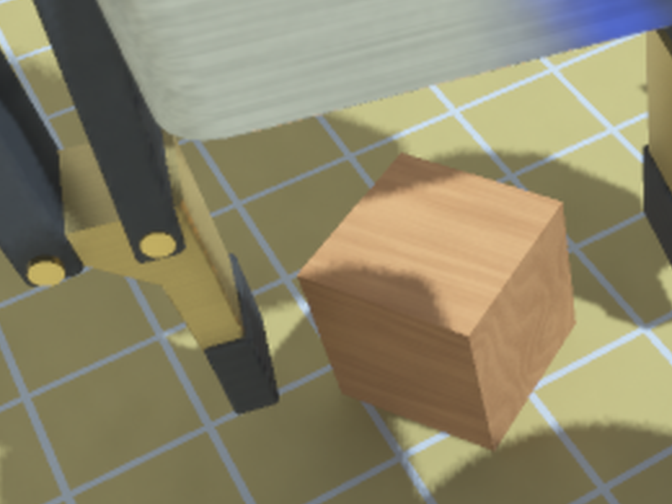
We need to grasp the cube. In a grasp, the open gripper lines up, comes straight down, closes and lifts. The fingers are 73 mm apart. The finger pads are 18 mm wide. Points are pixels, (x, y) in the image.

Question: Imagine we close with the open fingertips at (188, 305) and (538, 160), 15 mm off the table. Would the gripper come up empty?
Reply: Yes.
